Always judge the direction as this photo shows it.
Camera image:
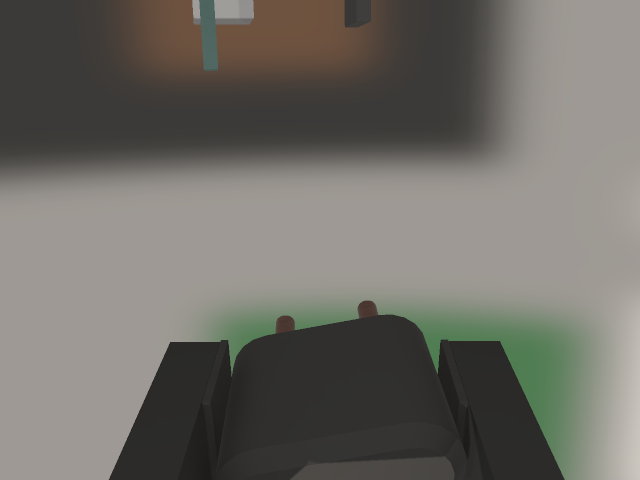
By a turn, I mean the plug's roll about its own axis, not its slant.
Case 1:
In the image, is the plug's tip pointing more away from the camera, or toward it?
Away

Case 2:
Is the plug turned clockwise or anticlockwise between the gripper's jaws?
Anticlockwise
